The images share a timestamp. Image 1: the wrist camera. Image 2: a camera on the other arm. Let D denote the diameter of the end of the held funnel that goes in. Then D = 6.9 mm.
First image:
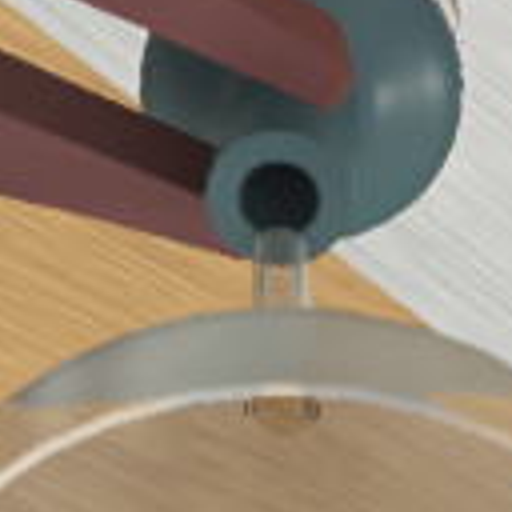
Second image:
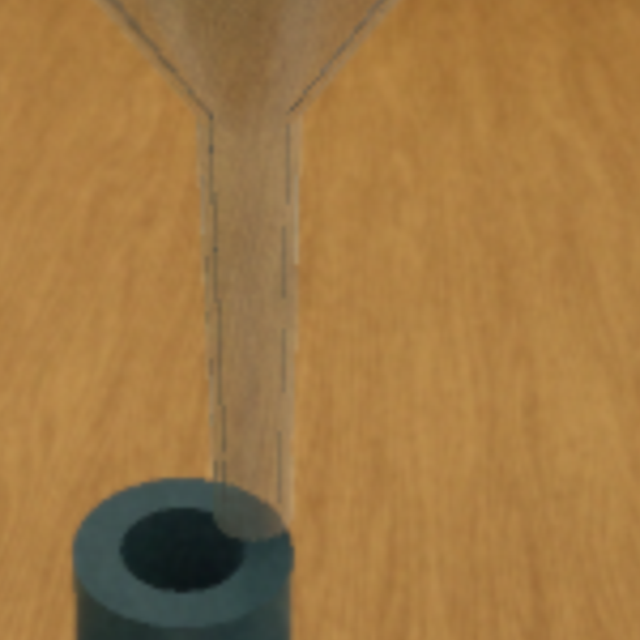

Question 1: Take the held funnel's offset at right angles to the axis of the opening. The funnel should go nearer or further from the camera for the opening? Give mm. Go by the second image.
Nearer, 2.9 mm.
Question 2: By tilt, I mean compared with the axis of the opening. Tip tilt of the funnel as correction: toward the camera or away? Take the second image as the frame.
As correction, the tip should be tilted 5° away from the camera.
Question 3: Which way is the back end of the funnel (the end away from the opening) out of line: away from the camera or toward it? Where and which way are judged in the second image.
Away from the camera
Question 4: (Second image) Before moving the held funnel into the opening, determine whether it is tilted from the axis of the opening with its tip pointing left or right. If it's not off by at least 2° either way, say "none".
none
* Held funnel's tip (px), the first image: (280, 251)
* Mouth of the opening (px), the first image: (278, 199)
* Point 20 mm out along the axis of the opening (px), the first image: (262, 284)
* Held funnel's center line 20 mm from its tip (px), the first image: (281, 346)
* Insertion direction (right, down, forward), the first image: [0.09, -0.24, 0.97]
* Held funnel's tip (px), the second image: (252, 517)
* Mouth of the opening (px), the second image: (182, 548)
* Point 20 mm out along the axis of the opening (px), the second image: (180, 309)
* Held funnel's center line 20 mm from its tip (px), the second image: (250, 267)
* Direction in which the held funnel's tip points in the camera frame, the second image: [0.03, 0.93, 0.36]
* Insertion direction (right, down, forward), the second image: [0.01, 0.90, 0.44]
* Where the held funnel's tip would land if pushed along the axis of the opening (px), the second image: (252, 522)
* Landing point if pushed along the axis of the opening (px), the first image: (280, 249)
